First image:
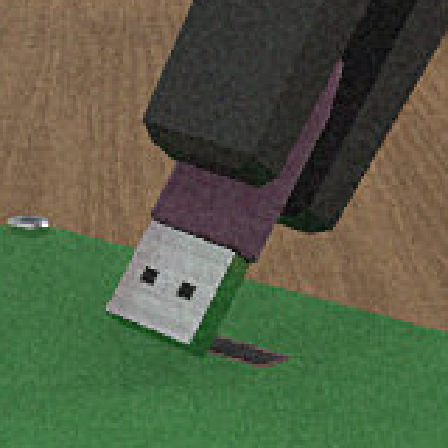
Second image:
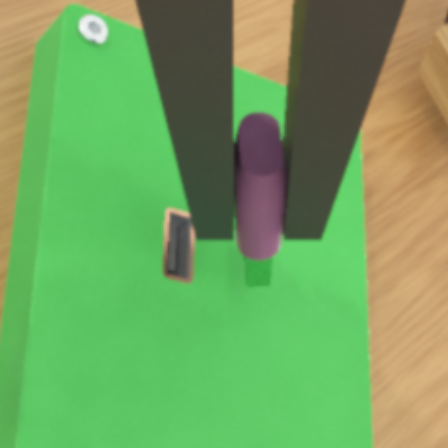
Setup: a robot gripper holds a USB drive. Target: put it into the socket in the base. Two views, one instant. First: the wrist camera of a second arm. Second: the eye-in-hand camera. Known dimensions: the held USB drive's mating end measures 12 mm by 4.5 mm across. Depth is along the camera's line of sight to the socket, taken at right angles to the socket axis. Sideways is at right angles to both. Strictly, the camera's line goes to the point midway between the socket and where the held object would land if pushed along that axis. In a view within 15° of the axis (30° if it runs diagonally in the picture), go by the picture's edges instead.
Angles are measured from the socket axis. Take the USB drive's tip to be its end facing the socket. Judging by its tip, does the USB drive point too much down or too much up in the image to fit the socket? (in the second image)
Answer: down
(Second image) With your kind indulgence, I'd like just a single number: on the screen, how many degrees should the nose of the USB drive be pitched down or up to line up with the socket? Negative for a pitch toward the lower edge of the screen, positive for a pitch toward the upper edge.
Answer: +24°
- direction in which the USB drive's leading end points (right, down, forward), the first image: [-0.46, 0.85, -0.25]
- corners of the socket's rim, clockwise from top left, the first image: (176, 340), (201, 333), (284, 357), (259, 365)
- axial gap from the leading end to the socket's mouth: 4.3 mm
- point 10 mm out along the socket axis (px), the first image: (234, 265)
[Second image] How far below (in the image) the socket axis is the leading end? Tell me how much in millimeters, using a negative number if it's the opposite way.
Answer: +9.1
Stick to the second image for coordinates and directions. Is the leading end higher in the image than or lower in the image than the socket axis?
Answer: lower
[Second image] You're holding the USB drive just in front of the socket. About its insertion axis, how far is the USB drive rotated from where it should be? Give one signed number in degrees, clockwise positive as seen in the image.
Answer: -4°
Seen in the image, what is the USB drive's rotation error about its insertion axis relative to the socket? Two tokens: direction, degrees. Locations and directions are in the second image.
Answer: anticlockwise 4
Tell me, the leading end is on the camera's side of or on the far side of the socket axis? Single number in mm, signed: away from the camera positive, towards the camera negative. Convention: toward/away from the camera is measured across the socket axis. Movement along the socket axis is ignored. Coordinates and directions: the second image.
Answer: +10.5
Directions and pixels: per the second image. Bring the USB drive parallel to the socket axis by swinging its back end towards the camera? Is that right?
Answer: no
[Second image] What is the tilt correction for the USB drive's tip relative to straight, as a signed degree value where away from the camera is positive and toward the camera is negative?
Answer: -25°
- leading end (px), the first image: (153, 335)
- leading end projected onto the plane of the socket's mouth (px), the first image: (151, 372)
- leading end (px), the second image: (255, 257)
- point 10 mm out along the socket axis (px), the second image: (208, 226)
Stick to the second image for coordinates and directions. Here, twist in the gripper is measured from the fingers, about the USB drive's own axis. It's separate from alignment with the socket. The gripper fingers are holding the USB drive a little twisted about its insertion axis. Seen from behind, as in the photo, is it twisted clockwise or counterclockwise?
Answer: Counterclockwise
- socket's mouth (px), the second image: (179, 245)
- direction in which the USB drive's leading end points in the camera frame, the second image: [0.00, 0.48, 0.88]
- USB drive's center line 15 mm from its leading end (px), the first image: (212, 217)
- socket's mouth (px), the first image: (230, 349)
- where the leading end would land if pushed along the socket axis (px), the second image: (242, 265)
